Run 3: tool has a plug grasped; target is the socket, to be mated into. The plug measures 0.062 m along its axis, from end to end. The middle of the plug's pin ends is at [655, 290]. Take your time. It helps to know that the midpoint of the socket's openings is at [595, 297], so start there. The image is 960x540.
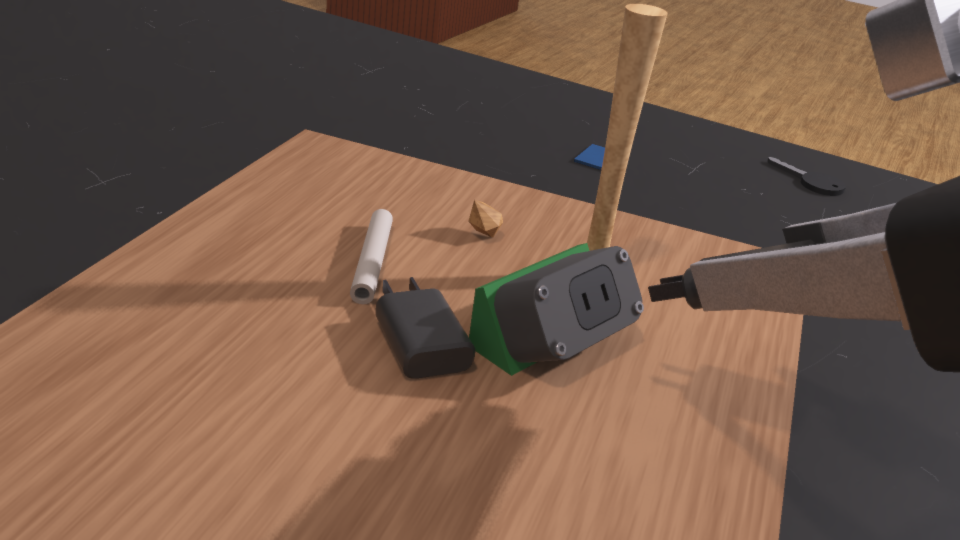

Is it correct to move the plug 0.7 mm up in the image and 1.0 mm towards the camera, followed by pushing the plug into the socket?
Not yet. Swing the plug's back end 15 degrees towards the camera, pivoting on its tip. Then make that move, and slide it straight in.

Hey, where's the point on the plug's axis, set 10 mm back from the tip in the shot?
[679, 286]

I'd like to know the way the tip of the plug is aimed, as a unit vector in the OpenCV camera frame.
[-0.81, 0.16, 0.56]

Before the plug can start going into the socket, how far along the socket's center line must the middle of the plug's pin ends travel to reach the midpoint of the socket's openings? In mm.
31.6 mm

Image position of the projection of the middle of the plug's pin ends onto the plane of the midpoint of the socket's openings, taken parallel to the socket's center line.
[597, 298]
